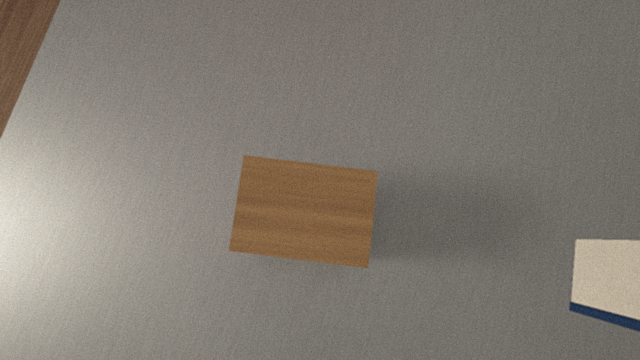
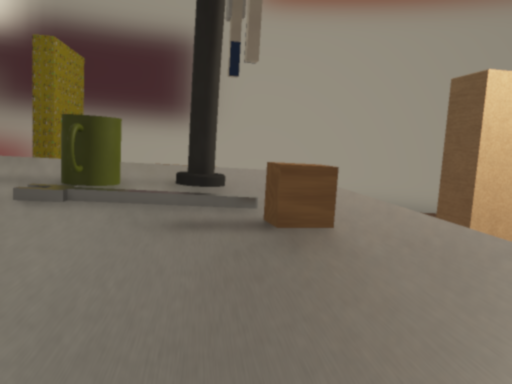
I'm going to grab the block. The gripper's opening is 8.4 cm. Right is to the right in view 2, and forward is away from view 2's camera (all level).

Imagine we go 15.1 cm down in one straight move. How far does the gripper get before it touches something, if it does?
About 14.2 cm
